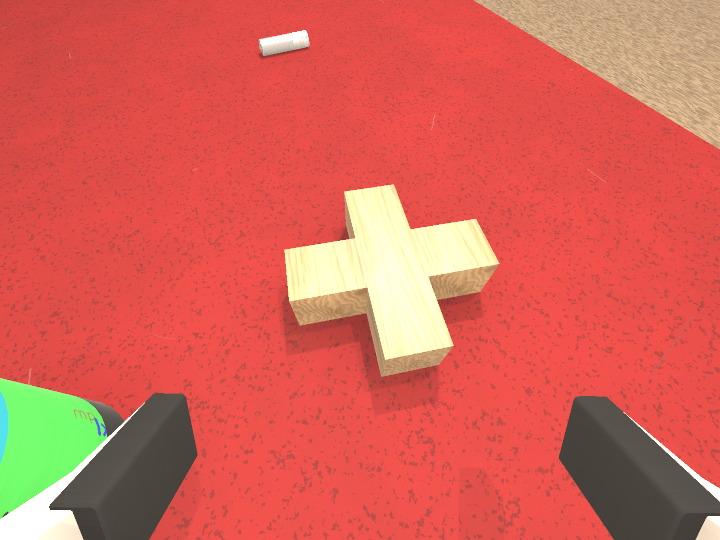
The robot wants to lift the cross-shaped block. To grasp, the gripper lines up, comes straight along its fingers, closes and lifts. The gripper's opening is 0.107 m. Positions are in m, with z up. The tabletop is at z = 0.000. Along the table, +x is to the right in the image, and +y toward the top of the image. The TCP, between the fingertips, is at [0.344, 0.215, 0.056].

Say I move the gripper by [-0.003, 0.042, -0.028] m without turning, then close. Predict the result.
It's held firmly, and lifts cleanly.

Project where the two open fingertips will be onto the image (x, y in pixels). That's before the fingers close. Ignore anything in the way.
[242, 325] and [488, 326]

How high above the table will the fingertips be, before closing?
0.028 m

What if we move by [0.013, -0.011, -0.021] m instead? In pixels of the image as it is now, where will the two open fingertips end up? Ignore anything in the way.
[251, 468] and [578, 471]

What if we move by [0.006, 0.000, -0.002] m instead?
[218, 426] and [582, 429]

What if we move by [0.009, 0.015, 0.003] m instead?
[230, 369] and [582, 372]

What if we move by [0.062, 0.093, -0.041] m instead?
[384, 248] and [577, 249]
